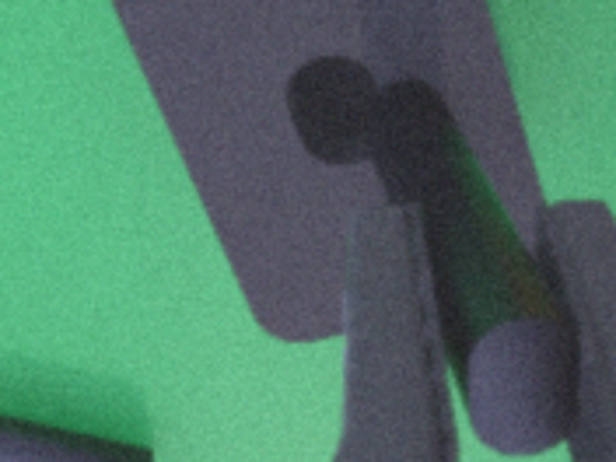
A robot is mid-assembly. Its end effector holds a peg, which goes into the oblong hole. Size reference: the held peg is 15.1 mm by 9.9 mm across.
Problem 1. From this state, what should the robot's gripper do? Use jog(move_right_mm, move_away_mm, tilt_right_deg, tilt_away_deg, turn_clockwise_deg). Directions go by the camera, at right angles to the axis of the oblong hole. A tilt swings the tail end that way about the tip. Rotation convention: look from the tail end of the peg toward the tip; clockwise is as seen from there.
jog(-8.4, -3.4, -6, 4, -15)
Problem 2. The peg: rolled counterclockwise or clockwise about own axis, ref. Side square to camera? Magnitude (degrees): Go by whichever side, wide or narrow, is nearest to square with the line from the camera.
Clockwise, 19.8°
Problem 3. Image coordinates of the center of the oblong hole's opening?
x=337, y=111
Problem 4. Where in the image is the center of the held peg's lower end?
x=407, y=131
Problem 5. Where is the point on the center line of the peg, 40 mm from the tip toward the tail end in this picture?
x=499, y=330
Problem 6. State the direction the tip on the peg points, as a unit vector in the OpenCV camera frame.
[0.00, -0.34, 0.94]
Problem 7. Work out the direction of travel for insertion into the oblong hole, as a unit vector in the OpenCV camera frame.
[0.08, -0.43, 0.90]
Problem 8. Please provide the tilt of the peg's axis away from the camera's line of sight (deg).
30.3°
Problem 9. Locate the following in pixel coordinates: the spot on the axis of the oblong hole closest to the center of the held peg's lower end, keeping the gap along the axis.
x=338, y=120
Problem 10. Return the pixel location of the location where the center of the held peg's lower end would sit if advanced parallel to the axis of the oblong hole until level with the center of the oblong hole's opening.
x=405, y=123
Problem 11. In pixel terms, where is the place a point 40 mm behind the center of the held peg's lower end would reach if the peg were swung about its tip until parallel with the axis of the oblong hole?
x=461, y=360
